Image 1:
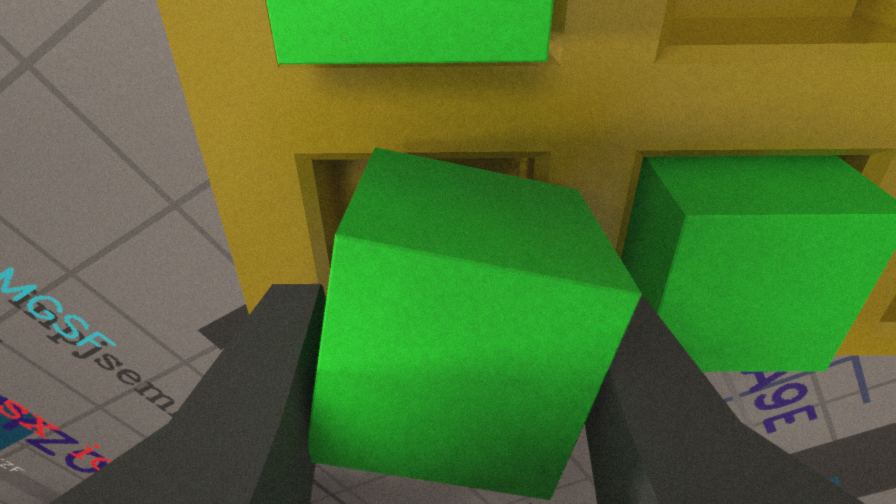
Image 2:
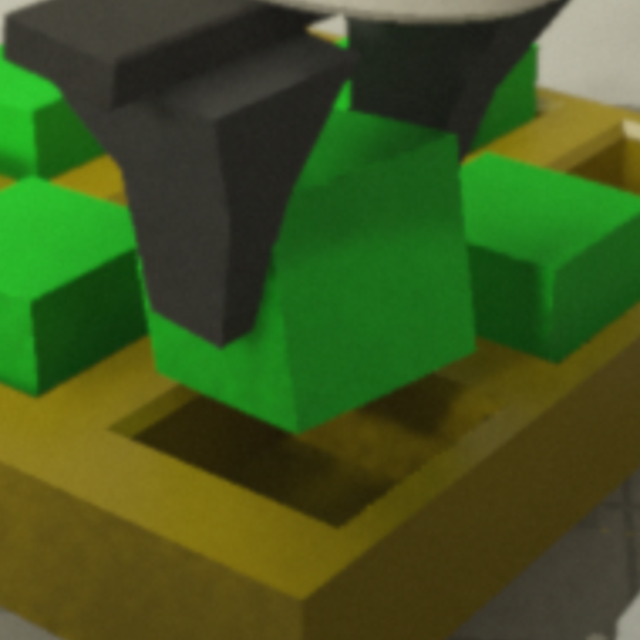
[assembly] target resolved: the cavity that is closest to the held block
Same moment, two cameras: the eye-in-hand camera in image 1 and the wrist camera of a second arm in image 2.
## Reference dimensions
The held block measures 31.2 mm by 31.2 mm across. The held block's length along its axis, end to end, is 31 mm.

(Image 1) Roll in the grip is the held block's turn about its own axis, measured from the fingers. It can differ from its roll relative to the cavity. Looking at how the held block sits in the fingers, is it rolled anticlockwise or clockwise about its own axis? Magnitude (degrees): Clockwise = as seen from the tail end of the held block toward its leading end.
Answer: clockwise, 13°
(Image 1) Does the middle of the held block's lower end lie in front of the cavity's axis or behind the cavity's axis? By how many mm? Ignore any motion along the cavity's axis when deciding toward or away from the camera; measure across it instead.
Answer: in front, 3.3 mm
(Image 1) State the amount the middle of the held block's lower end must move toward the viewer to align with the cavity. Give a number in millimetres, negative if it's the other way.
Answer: -3.3
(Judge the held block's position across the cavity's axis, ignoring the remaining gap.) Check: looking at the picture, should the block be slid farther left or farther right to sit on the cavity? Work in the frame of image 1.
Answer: Farther left
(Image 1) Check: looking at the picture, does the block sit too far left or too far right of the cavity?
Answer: Too far right
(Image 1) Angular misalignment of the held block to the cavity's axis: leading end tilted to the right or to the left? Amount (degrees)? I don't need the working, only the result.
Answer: 0°
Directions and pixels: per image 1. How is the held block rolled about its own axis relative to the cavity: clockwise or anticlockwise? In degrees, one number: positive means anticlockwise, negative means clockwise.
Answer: -13
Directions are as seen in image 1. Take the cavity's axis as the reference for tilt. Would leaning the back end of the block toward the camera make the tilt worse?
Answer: Yes
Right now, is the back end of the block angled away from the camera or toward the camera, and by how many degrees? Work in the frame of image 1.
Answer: Toward the camera, 9 degrees
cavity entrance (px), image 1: (426, 256)
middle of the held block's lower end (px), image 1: (455, 258)
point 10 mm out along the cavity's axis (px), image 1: (424, 293)
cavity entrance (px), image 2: (310, 414)
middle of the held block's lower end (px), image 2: (314, 363)
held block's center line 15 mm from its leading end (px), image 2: (301, 260)
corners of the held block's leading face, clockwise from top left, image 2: (156, 374), (328, 300), (476, 352), (298, 436)
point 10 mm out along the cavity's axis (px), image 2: (310, 349)
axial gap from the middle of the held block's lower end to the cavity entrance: 4.7 mm
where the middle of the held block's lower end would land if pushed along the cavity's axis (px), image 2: (314, 392)
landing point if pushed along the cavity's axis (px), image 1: (455, 241)
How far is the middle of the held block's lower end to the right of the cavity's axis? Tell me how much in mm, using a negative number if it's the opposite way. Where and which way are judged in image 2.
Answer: 0.6
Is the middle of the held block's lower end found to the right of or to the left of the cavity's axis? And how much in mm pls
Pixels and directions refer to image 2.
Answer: right, 0.6 mm
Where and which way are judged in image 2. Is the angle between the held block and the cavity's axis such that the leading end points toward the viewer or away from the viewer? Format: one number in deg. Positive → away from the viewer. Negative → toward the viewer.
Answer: -5
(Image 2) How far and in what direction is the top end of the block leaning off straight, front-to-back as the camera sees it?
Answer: 5° away from the camera
